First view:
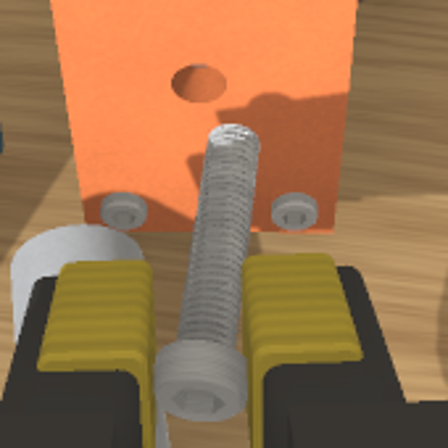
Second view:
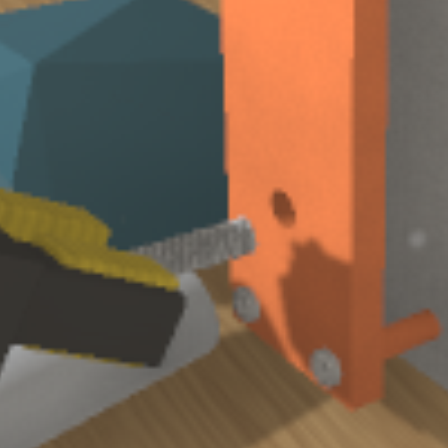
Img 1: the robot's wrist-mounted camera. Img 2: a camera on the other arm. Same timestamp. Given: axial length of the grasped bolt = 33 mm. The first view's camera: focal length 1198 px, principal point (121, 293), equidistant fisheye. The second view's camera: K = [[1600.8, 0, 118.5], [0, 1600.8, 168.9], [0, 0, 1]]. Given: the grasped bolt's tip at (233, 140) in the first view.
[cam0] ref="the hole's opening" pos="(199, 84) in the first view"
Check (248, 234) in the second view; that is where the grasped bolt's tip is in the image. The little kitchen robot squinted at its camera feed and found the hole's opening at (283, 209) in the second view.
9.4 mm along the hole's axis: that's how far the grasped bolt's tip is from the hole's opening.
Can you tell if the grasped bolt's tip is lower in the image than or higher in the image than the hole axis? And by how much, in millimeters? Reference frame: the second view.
lower, 1.8 mm

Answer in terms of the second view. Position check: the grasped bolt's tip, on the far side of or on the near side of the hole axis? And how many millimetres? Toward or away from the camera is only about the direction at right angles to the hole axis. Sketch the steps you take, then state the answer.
The second view: tip at (248, 234), hole at (283, 209)
The first view: tip at (233, 140), hole at (199, 84)
Let g be the gap along the axis, d the offset away from the second view's camera, and s the offset downward in the second view
s ≈ 1.8 mm
In the second view it looks 6.4 mm out along the axis: 0.87 g + 0.49 d = 6.4
In the first view it looks 4.0 mm across the axis (right is positive): -0.79 d + 0.61 s = 4.0
Solving: g = 9.4 mm, d = -3.7 mm
Answer: near side, 3.7 mm

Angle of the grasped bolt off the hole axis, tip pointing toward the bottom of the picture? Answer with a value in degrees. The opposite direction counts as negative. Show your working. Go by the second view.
Tip at (248, 234)
10 mm back along its center line: (189, 252)
If it were straight, that would be at (192, 255)
The difference has a component of 3.7 px toward the top of the picture
At about 6.67 px/mm, that's 3.7 / 6.67 = 0.6 mm
Its rear end leans asin(0.6 / 10) = 3° that way, so its tip points toward the bottom of the picture
Answer: 3

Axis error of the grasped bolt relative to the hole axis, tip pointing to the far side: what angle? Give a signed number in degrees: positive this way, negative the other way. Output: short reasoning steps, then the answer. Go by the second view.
Tip at (248, 234)
10 mm back along its center line: (189, 252)
If it were straight, that would be at (192, 255)
The difference has a component of 2.5 px to the far side
At about 2.91 px/mm, that's 2.5 / 2.91 = 0.9 mm
Its rear end leans asin(0.9 / 10) = 5° that way, so its tip points to the near side
Answer: -5
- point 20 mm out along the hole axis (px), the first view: (195, 219)
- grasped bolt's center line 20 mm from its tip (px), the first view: (213, 288)
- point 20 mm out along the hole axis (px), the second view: (175, 249)
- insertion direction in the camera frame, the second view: [0.86, -0.29, 0.41]
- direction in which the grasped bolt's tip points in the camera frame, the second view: [0.91, -0.25, 0.33]
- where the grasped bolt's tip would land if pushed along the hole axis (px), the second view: (298, 216)
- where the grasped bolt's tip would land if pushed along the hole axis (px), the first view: (233, 80)
